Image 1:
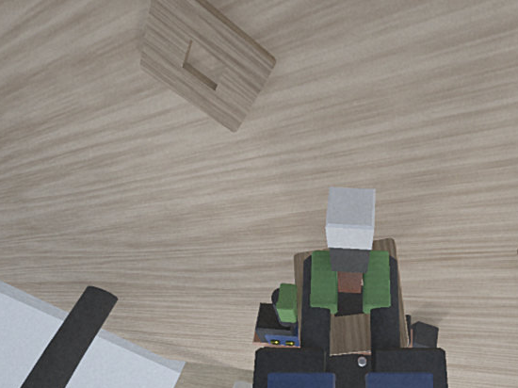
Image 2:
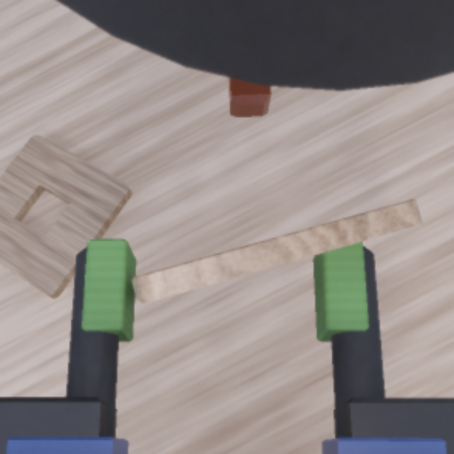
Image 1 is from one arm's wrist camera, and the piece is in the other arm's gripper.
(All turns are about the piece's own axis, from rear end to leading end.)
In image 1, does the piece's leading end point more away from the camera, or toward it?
Toward

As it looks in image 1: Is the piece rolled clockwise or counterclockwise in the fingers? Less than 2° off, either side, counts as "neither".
Counterclockwise
